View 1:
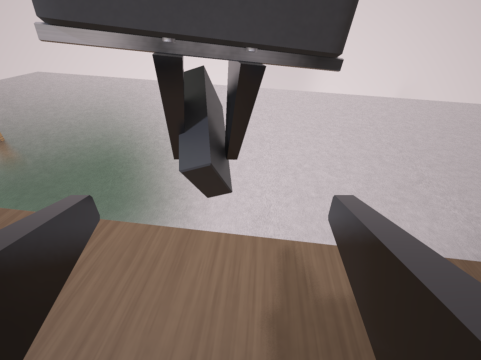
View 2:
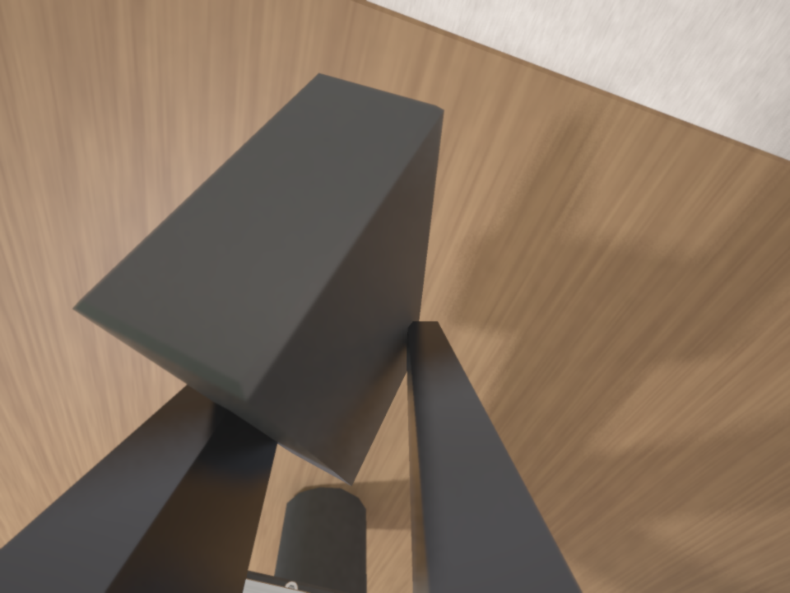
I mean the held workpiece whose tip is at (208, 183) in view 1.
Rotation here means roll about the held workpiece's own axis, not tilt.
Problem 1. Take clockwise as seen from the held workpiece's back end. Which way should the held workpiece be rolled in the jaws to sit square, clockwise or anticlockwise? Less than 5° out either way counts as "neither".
Anticlockwise
